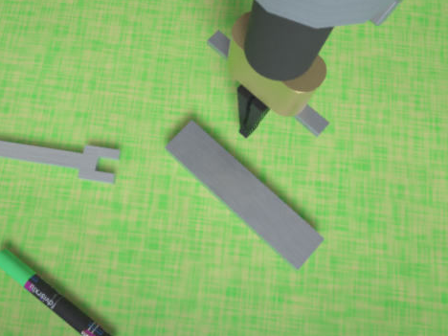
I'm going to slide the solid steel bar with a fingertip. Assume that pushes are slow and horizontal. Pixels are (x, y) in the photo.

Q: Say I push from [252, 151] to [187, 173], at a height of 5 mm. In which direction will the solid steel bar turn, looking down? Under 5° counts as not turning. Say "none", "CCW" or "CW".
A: CCW
